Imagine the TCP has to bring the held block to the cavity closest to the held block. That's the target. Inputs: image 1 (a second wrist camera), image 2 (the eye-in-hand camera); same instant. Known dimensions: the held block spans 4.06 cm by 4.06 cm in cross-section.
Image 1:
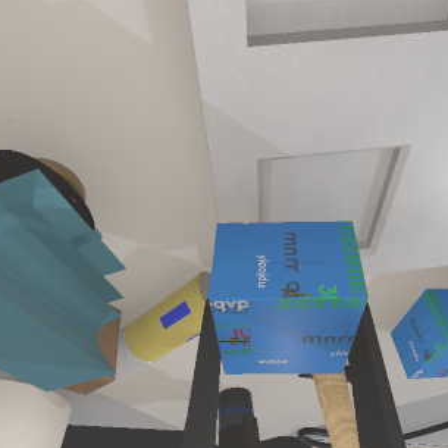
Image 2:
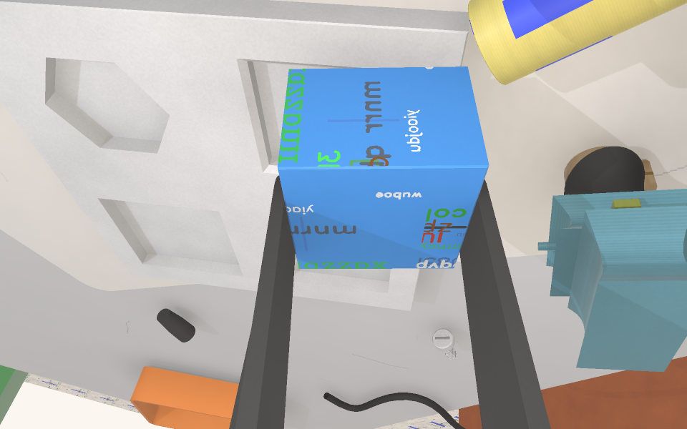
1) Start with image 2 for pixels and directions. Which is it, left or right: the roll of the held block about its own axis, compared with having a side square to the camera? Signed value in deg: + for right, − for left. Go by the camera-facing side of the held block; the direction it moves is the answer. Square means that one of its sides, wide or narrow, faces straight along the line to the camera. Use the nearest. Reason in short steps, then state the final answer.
Across its leading end, its midline runs from (298, 131) to (453, 129)
Square to the camera, that would run from (298, 134) to (453, 126)
So it's rolled about 3° right
Answer: +3
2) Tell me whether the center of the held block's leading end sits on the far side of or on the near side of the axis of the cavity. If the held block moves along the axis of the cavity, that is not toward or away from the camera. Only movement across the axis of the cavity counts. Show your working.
Image 2: leading end at (375, 130), cavity at (324, 129)
Image 1: leading end at (282, 269), cavity at (325, 215)
Let g be the gap along the axis, d the offset away from image 2's camera, and s the offset to the right in image 2
s ≈ 14.0 mm
In image 2 it looks -3.0 mm out along the axis: 0.7 g + 0.72 d - 0.05 s = -3.0
In image 1 it looks 11.3 mm out along the axis: 0.68 g - 0.62 d - 0.38 s = 11.3
Solving: g = 11.4 mm, d = -14.3 mm
Answer: Near side
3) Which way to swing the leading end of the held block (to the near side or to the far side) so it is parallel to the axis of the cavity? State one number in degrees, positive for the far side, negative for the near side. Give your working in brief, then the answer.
Leading end at (375, 130)
30 mm back along its center line: (378, 225)
If it were straight, that would be at (360, 221)
The difference has a component of 0.9 px to the far side
At about 2.62 px/mm, that's 0.9 / 2.62 = 0.3 mm
Its tail end leans asin(0.3 / 30) = 1° that way, so its leading end points to the near side
Answer: +1
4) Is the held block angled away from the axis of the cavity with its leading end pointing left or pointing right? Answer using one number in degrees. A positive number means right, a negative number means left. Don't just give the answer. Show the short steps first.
Leading end at (375, 130)
30 mm back along its center line: (378, 225)
If it were straight, that would be at (360, 221)
The difference has a component of 19.0 px right
At about 4.41 px/mm, that's 19.0 / 4.41 = 4.3 mm
Its tail end leans asin(4.3 / 30) = 8° that way, so its leading end points left
Answer: -8
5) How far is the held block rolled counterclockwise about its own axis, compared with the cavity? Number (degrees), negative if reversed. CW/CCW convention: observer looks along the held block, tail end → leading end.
0
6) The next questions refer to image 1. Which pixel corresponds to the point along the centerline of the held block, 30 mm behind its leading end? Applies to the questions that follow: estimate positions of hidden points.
(285, 341)
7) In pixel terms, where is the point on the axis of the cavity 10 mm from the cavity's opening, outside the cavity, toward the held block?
(332, 235)
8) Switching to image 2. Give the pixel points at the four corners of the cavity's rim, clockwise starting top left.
(245, 65), (398, 76), (389, 181), (267, 169)
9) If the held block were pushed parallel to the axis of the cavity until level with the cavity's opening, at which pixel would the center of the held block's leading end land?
(379, 102)
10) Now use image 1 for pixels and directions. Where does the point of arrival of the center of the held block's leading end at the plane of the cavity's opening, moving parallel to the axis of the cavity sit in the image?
(277, 245)
